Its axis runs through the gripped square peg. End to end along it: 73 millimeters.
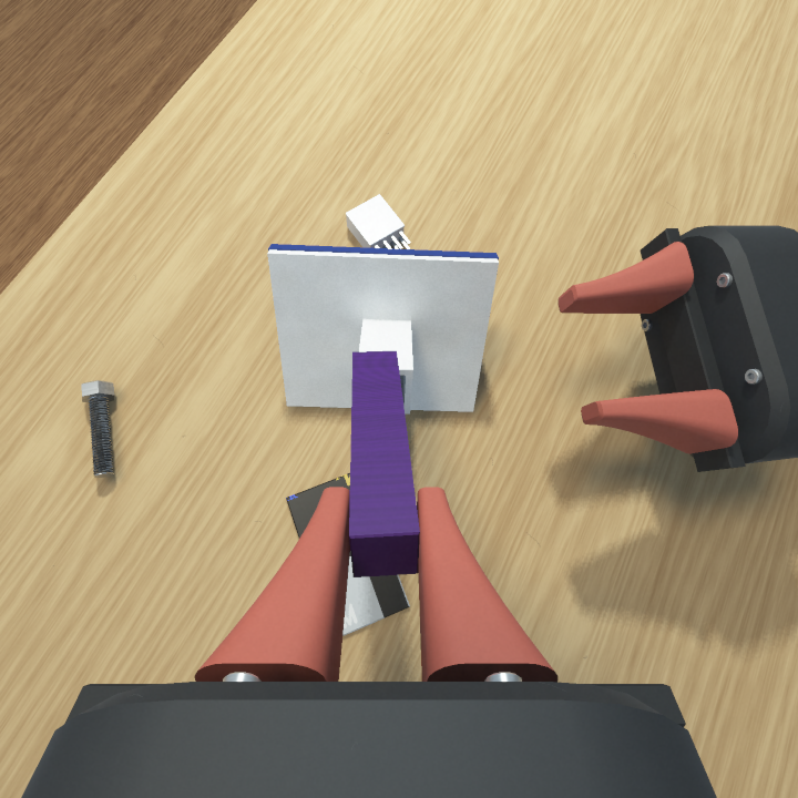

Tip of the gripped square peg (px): (375,369)
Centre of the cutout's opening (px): (384,391)
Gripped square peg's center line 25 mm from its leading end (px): (377,415)
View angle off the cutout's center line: 36°
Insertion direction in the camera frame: [0.00, -0.59, 0.80]
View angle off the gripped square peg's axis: 33°
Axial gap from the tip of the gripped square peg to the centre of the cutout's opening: 6.3 mm
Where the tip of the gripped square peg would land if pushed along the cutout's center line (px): (376,359)
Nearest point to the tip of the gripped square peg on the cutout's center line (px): (383,402)
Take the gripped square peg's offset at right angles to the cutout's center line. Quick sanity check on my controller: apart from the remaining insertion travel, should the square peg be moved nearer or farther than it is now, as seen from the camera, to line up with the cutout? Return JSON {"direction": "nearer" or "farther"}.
{"direction": "farther"}
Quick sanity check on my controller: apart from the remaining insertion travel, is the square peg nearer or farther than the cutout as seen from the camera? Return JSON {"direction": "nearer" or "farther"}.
{"direction": "nearer"}
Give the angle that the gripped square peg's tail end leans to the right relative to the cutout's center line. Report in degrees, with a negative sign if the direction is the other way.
+4
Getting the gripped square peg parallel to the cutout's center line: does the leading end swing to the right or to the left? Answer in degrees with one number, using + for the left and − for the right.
-4
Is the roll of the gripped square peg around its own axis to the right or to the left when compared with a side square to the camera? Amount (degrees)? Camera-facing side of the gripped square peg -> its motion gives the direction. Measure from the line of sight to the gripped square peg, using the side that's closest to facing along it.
Right, 1°
